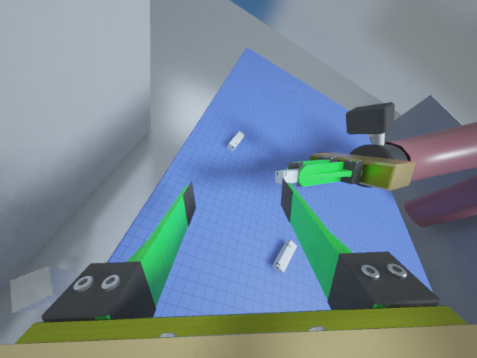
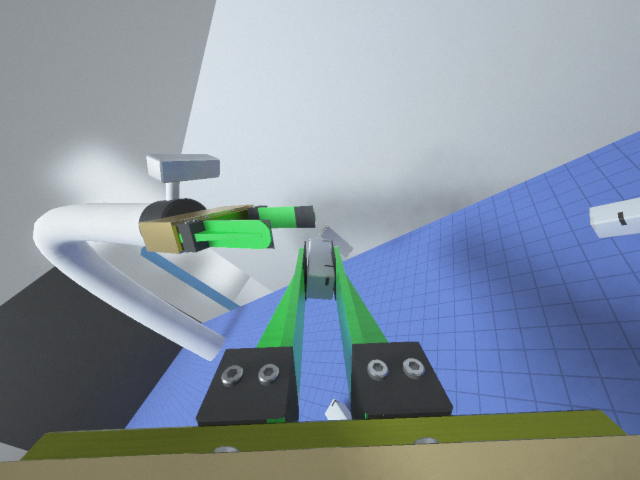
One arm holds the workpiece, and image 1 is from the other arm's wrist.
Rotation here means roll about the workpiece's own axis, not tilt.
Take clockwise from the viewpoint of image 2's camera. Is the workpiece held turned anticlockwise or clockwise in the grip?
Clockwise
